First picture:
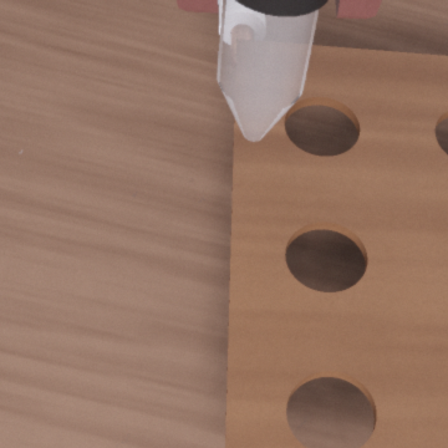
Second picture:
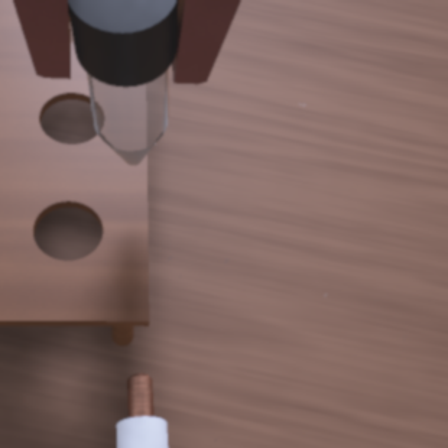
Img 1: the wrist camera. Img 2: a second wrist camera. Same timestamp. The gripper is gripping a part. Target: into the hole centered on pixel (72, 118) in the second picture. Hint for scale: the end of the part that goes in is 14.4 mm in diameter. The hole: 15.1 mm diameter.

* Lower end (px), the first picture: [253, 134]
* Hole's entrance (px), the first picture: [326, 256]
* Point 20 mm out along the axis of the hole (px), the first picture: [341, 189]
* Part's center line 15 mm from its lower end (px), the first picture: [262, 69]
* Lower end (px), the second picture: [133, 158]
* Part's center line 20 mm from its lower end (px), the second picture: [129, 95]
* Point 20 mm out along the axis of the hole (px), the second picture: [66, 51]
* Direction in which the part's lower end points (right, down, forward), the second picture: [-0.03, 0.33, 0.94]
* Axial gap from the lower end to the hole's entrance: 10.0 mm
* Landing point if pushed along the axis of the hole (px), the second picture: [132, 186]
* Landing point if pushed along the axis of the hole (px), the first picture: [250, 169]
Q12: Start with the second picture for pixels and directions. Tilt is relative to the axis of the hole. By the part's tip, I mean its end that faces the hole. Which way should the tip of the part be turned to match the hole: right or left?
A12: Left
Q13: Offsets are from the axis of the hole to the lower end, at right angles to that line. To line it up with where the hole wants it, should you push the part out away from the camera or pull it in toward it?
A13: Push out
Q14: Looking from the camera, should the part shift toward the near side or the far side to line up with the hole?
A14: Far side
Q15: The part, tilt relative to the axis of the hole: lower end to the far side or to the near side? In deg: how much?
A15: 3° to the far side
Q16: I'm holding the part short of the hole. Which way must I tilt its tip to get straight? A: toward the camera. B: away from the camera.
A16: A
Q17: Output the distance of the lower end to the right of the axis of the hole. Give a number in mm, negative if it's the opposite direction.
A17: +13.1
